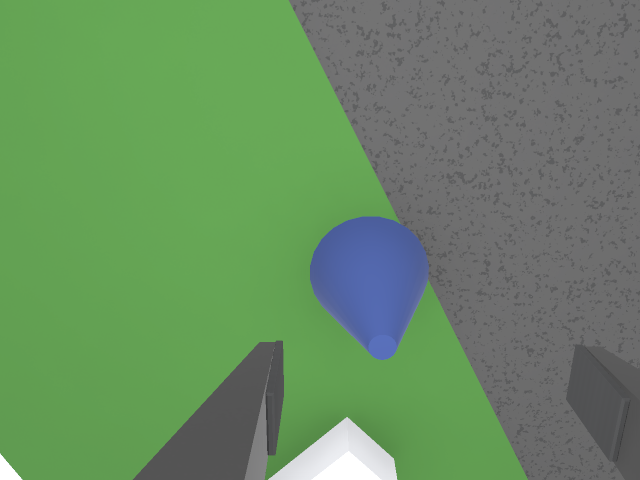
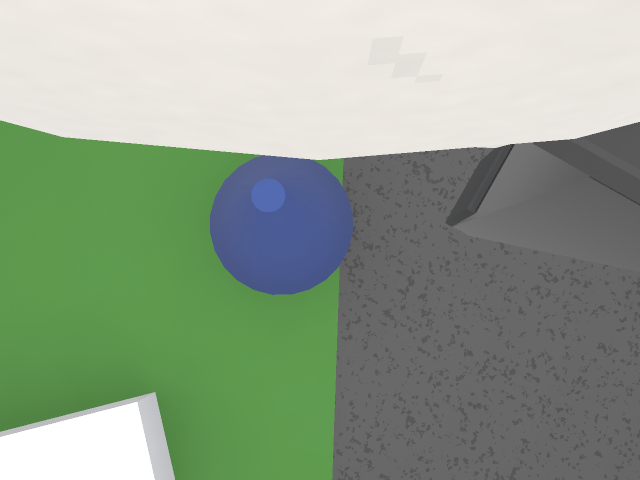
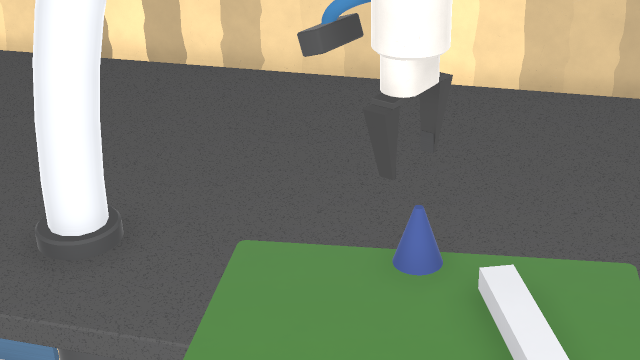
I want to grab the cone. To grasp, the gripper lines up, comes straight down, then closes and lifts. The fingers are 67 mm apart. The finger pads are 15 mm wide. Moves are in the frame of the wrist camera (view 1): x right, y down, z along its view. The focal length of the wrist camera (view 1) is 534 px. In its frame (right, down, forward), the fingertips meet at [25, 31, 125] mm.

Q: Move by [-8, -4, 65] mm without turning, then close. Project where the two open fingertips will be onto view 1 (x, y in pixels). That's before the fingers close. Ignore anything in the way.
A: [272, 312] and [460, 314]

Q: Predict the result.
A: It's held firmly, and lifts cleanly.

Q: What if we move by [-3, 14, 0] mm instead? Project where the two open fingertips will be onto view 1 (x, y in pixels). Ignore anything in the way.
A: [271, 425] and [557, 430]

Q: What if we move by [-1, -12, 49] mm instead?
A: [290, 294] and [496, 296]

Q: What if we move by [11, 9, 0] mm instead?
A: [329, 406] and [615, 410]

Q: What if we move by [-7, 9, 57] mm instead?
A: [273, 355] and [469, 358]

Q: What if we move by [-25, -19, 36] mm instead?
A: [210, 278] and [431, 280]

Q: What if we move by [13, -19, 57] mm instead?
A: [332, 271] and [529, 273]

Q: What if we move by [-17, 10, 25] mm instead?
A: [227, 381] and [466, 385]
